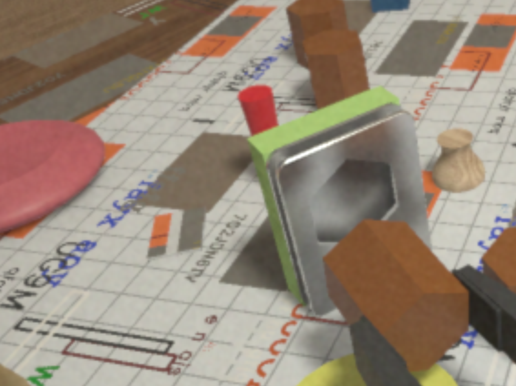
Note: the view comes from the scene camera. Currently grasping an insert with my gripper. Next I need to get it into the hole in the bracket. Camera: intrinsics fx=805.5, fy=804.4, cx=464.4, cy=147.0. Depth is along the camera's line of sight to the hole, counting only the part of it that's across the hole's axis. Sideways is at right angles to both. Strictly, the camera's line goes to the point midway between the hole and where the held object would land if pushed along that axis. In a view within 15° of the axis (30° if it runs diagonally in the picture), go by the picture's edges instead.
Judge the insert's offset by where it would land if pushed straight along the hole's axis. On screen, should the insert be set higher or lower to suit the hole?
higher
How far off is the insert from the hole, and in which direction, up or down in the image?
11.2 mm down
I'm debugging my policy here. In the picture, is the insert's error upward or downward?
Downward
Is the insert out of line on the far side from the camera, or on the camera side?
On the camera side, 11.9 mm.
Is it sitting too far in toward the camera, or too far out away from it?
Too far in toward the camera
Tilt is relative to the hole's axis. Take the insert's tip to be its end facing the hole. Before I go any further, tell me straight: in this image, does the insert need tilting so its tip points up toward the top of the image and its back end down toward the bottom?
No
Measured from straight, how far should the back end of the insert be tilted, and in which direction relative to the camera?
5°, toward the camera
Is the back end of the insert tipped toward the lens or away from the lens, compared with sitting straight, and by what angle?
Away from the lens, 5°
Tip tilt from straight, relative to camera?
5° toward the camera.
